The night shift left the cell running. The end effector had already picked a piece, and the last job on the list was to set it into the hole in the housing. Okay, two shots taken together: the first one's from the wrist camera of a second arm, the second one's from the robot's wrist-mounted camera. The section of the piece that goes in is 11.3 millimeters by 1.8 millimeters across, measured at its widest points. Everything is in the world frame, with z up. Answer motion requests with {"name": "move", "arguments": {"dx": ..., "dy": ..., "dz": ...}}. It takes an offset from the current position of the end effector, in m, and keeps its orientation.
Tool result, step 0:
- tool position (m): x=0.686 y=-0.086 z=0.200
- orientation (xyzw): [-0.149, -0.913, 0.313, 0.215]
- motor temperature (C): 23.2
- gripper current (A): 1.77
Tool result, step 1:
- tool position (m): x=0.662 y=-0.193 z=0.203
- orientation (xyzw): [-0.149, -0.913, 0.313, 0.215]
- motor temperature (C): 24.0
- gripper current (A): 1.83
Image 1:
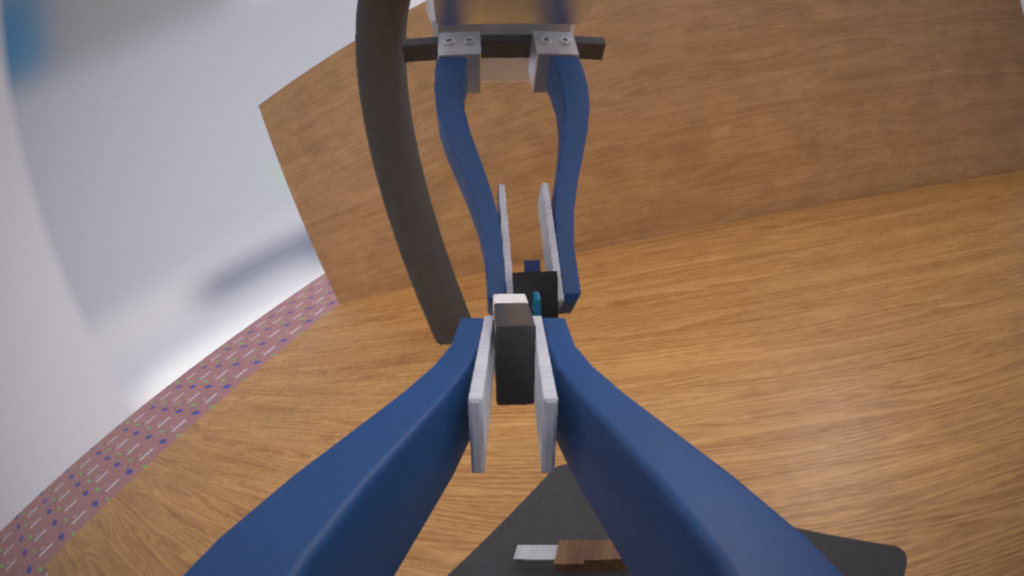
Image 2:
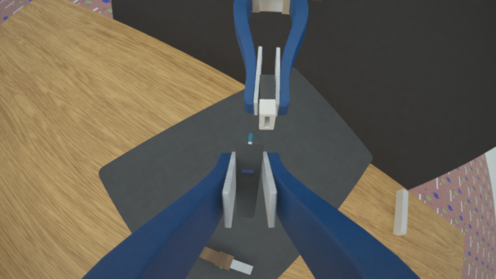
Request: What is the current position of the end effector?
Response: x=0.662 y=-0.193 z=0.203
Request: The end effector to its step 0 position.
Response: {"name": "move", "arguments": {"dx": 0.024, "dy": 0.107, "dz": -0.003}}
